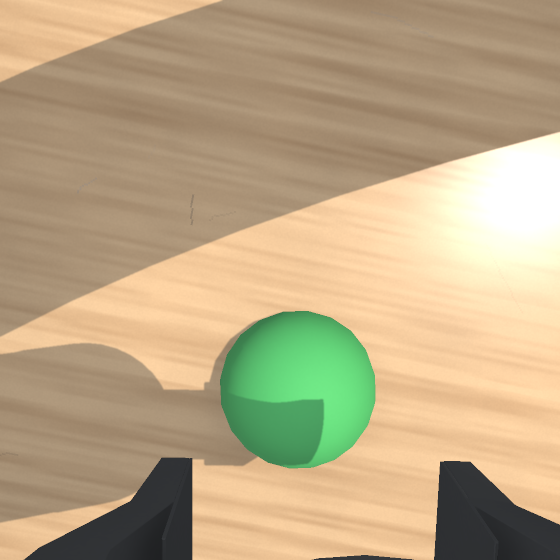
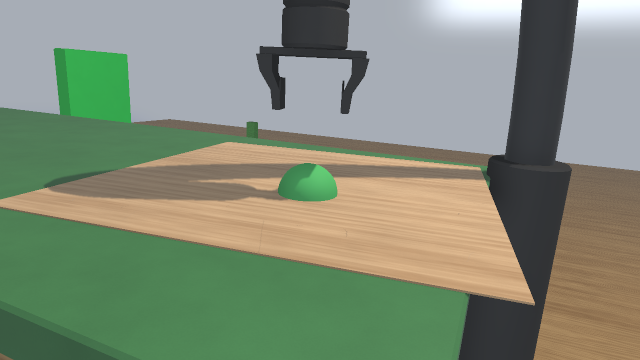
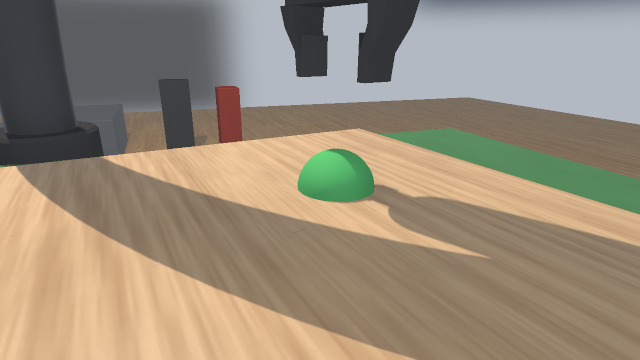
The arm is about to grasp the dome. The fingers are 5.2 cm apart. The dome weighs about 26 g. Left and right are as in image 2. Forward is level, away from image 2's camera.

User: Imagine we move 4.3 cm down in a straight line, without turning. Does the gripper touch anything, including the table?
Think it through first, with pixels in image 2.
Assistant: Path of the gripper's tip: (311, 110) to (309, 159)
Height above the table: 7.5 cm to 3.2 cm
Nothing is in the way.
Answer: No.
